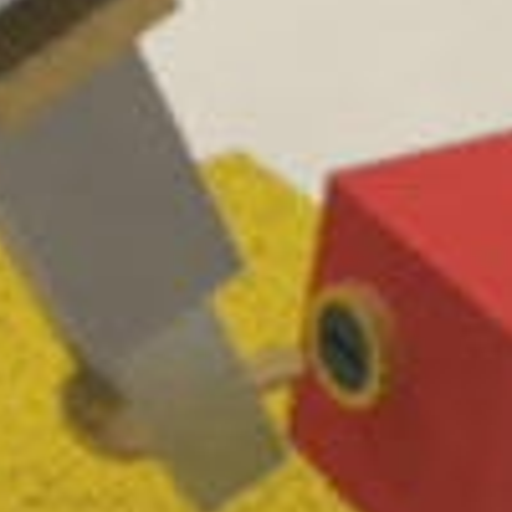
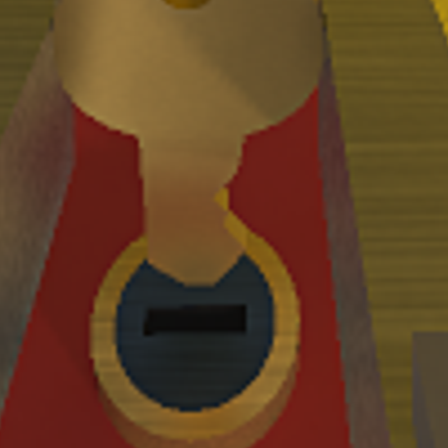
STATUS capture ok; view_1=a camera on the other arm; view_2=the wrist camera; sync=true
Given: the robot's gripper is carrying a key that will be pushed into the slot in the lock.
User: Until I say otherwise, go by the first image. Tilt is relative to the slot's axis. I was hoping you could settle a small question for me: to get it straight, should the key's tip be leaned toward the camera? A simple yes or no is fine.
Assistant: No

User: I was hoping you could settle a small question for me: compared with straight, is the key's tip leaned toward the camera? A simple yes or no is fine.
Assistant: Yes

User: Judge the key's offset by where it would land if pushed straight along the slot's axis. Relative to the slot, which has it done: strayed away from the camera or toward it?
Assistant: away

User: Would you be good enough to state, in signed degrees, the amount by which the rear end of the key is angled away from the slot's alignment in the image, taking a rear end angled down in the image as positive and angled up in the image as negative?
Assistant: +1.7°

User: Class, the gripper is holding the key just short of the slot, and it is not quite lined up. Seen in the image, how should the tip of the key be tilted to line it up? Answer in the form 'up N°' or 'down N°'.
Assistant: down 1.7°
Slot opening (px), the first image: (343, 347)
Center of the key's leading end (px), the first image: (301, 356)
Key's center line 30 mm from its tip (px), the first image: (128, 409)
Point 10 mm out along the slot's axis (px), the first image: (287, 362)
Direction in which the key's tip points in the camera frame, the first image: [0.91, -0.23, 0.34]
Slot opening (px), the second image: (195, 319)
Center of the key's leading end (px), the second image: (200, 273)
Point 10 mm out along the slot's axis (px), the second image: (191, 255)
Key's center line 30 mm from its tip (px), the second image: (189, 29)
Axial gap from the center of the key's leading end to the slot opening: 6.9 mm
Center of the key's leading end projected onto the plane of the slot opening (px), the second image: (203, 317)
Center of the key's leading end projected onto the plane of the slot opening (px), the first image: (340, 346)

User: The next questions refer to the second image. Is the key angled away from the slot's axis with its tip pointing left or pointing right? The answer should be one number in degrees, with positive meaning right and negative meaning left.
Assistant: -0.3
